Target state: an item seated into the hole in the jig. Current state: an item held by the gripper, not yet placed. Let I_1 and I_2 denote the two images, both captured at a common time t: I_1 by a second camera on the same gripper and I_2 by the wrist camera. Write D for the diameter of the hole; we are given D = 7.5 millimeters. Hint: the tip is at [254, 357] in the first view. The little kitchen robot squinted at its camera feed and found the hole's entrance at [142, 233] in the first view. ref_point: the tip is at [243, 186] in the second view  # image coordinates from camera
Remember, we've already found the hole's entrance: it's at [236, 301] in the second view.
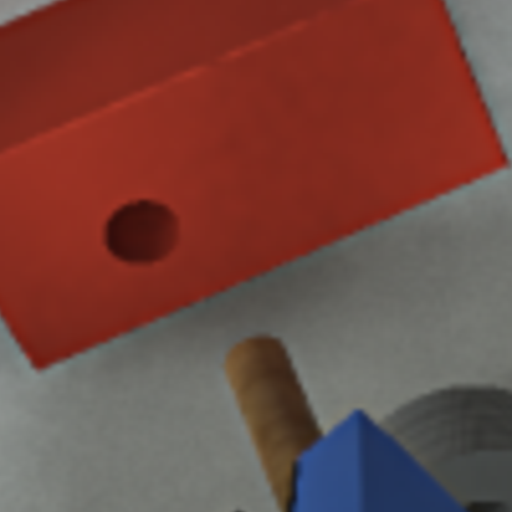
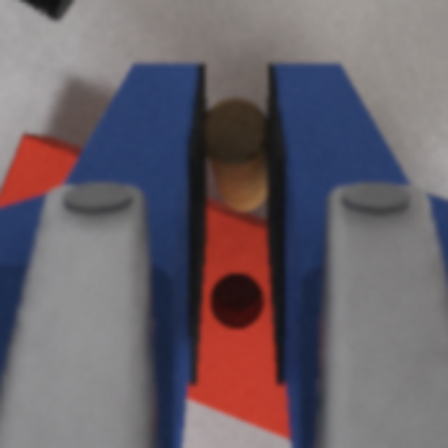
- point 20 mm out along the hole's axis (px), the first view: [167, 355]
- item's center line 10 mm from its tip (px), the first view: [282, 425]
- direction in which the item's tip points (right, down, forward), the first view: [-0.35, -0.62, 0.71]
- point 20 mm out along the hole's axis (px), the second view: [236, 321]
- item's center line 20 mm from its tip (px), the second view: [240, 165]
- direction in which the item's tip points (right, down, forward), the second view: [0.02, 0.32, 0.95]
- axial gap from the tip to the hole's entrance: 6.3 mm
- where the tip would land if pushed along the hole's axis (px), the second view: [243, 185]
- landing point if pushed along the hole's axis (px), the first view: [244, 320]
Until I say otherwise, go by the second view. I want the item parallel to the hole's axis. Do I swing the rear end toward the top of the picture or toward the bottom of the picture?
down
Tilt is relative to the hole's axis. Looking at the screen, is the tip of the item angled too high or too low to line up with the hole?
Too low
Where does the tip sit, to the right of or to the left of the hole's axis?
right
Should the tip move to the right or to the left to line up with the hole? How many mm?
left, 0.8 mm
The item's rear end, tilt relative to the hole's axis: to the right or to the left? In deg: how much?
left, 1 degree
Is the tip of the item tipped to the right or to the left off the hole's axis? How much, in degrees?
right, 1 degree
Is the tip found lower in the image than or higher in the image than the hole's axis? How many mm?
higher, 15.3 mm
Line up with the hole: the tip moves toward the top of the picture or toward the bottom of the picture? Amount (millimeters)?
down, 15.3 mm
